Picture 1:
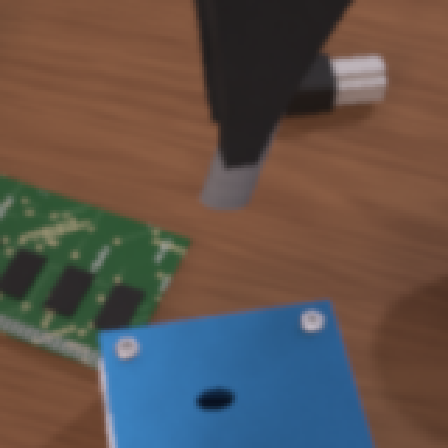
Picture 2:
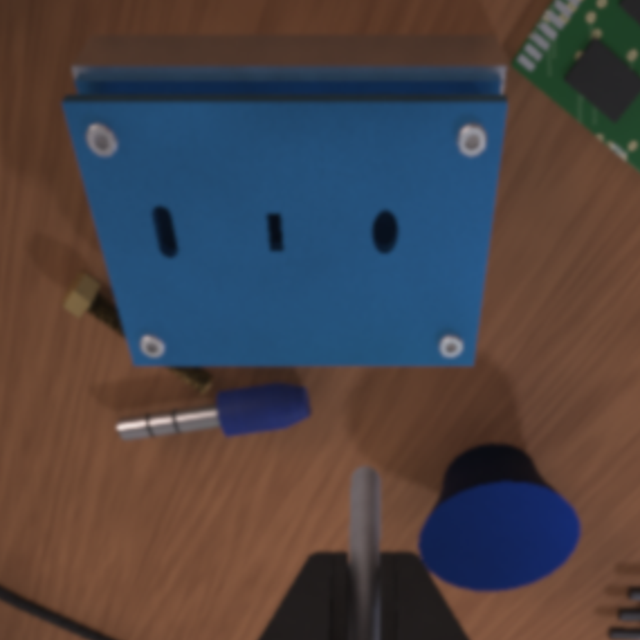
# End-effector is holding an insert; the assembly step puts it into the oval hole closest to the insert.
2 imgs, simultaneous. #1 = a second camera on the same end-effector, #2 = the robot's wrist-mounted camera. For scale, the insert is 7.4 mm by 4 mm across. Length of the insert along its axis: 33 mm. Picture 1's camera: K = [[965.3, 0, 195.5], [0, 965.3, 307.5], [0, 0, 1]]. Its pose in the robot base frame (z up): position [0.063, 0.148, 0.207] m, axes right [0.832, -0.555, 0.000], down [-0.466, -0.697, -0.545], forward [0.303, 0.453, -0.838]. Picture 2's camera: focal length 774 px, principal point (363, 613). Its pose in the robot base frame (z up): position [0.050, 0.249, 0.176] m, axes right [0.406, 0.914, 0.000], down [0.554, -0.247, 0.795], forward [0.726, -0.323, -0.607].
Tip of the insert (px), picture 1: (224, 199)
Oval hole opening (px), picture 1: (215, 399)
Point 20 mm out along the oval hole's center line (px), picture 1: (217, 350)
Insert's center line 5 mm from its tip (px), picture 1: (232, 176)
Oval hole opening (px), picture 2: (385, 232)
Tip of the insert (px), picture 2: (365, 482)
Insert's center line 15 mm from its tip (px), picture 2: (363, 580)
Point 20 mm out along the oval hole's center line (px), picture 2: (387, 289)
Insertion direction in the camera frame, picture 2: [0.00, -0.79, 0.61]
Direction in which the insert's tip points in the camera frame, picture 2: [0.02, -0.90, 0.43]
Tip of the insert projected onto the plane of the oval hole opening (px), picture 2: (365, 229)
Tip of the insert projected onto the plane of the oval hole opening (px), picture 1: (216, 416)

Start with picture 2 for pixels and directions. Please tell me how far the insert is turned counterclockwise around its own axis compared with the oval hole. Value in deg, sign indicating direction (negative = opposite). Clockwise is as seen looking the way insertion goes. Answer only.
0.0

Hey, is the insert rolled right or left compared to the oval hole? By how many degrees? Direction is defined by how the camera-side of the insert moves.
0.0°

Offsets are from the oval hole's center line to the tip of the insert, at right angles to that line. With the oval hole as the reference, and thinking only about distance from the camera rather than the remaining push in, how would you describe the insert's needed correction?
Further from the camera

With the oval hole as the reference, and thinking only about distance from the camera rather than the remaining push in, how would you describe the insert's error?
Closer to the camera than the target

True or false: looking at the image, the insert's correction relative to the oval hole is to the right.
True

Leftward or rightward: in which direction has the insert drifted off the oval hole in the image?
Leftward

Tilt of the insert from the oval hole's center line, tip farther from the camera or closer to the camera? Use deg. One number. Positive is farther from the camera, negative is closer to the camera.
-11.9

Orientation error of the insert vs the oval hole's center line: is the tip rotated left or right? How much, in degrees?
1.3° right
